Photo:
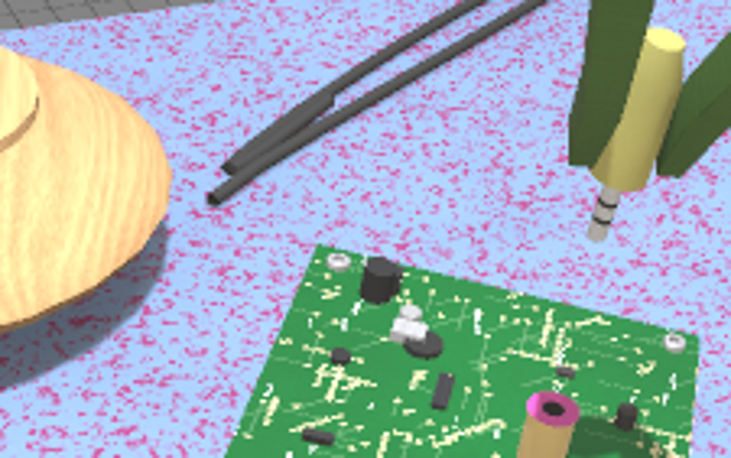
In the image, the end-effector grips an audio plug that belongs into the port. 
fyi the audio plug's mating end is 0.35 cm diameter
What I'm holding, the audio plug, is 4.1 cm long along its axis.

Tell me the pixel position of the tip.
[595, 238]
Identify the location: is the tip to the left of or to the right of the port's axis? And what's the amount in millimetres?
left, 0.6 mm
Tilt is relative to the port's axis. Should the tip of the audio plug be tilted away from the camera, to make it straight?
No
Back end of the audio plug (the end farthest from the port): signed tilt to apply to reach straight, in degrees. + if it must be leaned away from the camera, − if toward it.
2°
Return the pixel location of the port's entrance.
[553, 409]
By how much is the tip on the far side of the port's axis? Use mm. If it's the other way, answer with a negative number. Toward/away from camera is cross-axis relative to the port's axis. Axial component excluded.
+2.2
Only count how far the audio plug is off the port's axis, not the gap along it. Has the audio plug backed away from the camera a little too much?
Yes
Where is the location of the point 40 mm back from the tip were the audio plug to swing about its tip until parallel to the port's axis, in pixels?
[649, 33]
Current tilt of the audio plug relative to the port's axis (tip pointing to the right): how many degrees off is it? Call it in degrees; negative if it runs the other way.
-4
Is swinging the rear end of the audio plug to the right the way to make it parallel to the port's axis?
no
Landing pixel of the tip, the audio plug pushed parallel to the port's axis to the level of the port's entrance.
[552, 400]
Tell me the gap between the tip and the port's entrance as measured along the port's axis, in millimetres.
35.6 mm
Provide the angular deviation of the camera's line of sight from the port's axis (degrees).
52 degrees
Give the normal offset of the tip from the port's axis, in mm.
2.3 mm
